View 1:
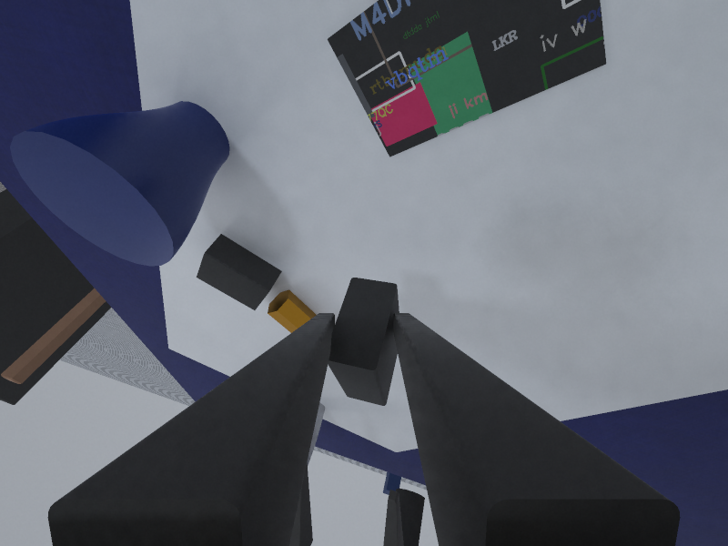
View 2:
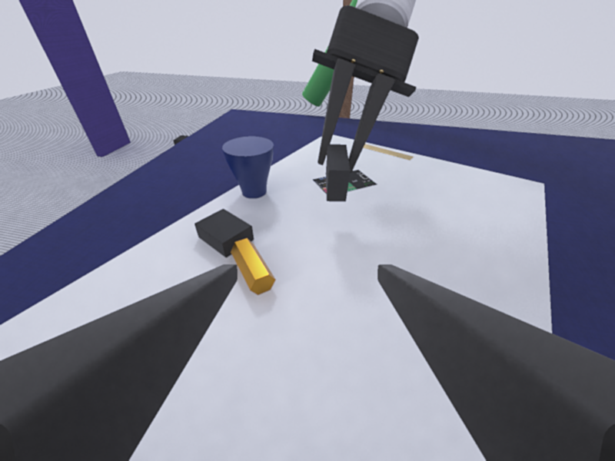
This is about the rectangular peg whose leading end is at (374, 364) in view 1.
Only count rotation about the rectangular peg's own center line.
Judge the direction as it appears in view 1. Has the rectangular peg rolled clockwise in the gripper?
yes

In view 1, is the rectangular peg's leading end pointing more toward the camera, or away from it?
away

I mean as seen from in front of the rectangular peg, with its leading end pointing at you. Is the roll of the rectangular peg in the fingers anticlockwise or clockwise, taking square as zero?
anticlockwise

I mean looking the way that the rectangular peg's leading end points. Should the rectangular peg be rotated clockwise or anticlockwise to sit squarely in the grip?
anticlockwise
